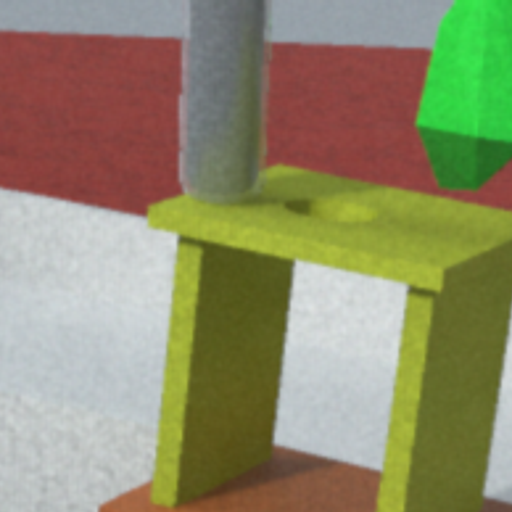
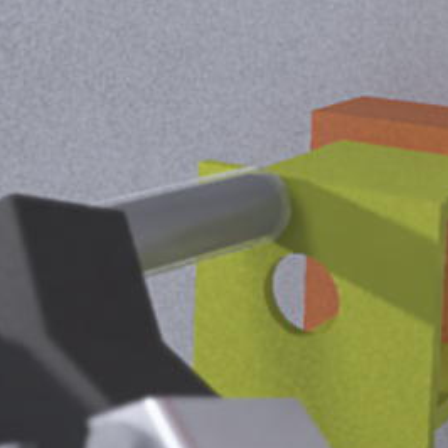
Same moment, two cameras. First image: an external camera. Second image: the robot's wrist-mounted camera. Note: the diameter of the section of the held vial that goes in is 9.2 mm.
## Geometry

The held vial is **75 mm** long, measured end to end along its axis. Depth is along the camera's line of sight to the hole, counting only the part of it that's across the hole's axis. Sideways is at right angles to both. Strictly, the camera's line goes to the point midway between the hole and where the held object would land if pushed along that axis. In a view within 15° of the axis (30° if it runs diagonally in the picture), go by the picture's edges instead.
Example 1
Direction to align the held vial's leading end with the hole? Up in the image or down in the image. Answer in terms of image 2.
down

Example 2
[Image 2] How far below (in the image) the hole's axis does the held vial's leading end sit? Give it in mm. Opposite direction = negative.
-12

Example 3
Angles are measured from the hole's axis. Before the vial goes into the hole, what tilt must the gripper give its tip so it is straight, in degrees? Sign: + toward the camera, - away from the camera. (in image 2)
-10°

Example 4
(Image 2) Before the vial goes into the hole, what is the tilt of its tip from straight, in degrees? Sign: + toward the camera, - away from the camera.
+10°

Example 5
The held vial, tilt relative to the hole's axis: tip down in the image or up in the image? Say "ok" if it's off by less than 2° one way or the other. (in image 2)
down

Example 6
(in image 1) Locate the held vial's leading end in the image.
[221, 188]

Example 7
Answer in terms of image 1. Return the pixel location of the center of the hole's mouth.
[330, 210]

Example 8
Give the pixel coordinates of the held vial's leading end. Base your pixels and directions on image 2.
[264, 203]

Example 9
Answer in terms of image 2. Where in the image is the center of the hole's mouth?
[300, 296]

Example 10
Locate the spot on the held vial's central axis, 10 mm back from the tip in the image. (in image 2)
[206, 218]

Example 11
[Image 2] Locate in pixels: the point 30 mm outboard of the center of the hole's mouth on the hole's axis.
[157, 373]

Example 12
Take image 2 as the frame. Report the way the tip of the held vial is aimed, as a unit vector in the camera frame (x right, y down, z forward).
[0.73, -0.10, 0.68]

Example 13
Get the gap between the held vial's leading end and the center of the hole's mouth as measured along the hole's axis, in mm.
1

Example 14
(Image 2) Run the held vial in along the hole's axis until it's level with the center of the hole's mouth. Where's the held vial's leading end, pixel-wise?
[268, 201]

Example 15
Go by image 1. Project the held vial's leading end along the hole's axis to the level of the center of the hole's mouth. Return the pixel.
[220, 197]
